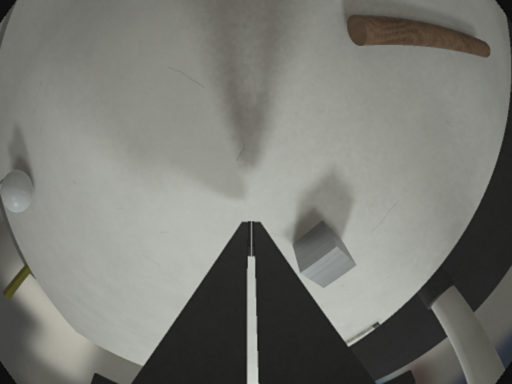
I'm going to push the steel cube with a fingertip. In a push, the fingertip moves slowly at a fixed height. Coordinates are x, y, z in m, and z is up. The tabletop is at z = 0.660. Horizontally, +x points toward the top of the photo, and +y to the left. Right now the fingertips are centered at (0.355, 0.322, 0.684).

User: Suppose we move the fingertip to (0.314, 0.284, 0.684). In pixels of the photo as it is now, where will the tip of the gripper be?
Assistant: (302, 268)

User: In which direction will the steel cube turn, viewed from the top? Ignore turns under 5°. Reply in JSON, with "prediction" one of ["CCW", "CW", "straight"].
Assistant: {"prediction": "CCW"}
